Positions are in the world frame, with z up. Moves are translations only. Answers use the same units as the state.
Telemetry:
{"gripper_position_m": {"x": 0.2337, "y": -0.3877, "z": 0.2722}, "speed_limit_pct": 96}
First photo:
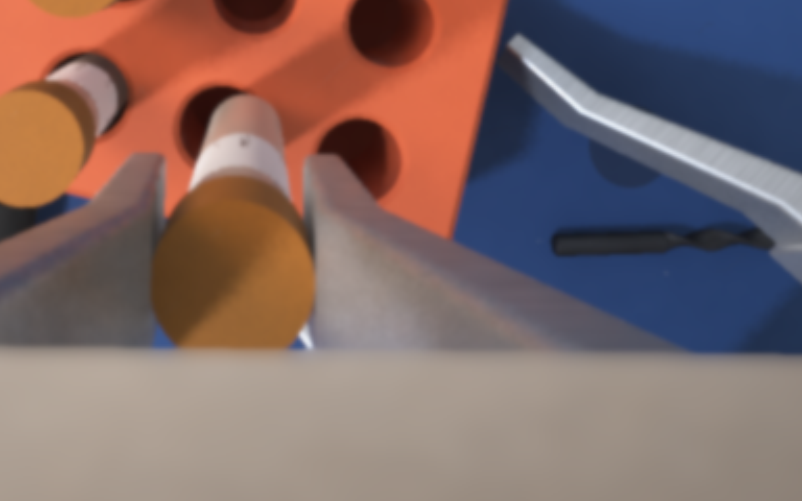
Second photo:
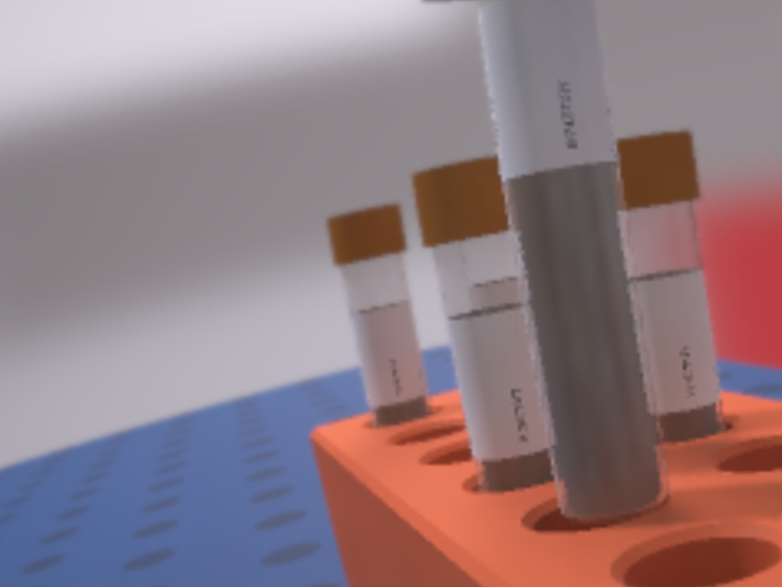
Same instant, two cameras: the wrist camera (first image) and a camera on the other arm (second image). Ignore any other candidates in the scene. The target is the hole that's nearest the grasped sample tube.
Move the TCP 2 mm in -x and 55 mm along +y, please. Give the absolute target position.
{"x": 0.2317, "y": -0.3327, "z": 0.2722}
